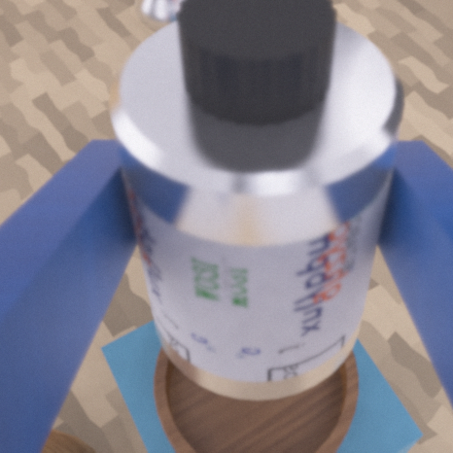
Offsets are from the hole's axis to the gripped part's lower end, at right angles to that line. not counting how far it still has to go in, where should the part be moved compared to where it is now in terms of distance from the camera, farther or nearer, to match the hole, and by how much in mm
nearer, 6.3 mm

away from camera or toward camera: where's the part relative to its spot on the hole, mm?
away from camera, 6.3 mm

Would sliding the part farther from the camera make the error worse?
Yes

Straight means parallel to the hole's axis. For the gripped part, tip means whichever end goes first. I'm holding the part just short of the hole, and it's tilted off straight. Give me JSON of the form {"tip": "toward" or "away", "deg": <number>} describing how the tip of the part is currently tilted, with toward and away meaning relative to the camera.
{"tip": "toward", "deg": 10.6}

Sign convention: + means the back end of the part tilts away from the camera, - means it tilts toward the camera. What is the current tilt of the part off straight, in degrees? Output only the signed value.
+10.6

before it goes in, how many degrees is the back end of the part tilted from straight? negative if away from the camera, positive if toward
-10.6°
